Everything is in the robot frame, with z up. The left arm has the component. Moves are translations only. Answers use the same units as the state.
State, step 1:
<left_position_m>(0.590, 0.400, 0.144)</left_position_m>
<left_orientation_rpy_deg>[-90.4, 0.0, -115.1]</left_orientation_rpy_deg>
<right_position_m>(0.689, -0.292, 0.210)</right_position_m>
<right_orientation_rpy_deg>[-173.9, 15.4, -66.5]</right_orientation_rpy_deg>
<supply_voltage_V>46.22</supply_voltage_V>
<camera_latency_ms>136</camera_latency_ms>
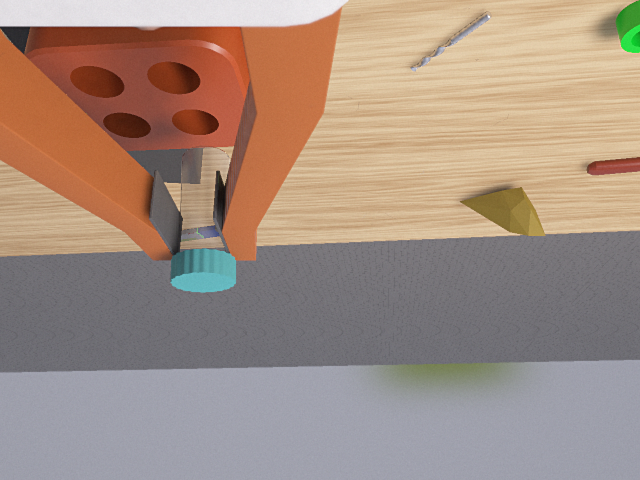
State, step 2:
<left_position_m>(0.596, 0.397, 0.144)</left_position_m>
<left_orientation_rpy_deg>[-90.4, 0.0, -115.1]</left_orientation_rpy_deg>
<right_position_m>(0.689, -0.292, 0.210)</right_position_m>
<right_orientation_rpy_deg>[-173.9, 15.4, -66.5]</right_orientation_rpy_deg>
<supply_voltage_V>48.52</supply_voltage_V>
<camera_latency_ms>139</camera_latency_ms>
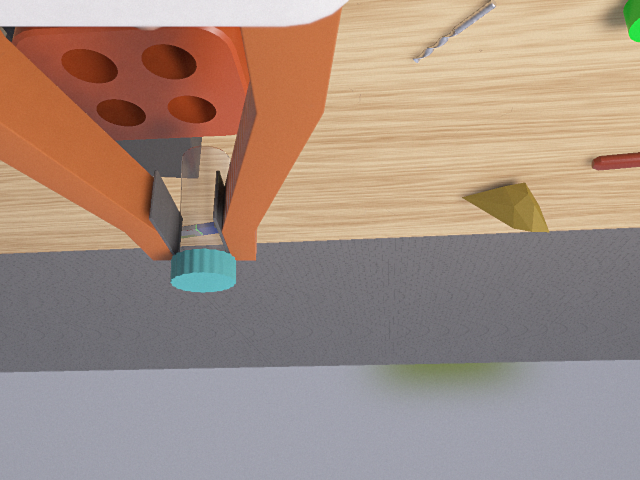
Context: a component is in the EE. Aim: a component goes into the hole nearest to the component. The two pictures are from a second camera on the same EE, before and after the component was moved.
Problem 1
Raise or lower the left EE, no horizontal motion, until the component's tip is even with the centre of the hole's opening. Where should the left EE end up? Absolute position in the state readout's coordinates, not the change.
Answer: (0.596, 0.397, 0.128)
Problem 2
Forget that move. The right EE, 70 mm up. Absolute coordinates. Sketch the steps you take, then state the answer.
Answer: Now at (0.689, -0.292, 0.210)
Move by (0.000, 0.000, 0.070)
x: 0.689 + 0.000 = 0.689
y: -0.292 + 0.000 = -0.292
z: 0.210 + 0.070 = 0.280
Answer: (0.689, -0.292, 0.280)
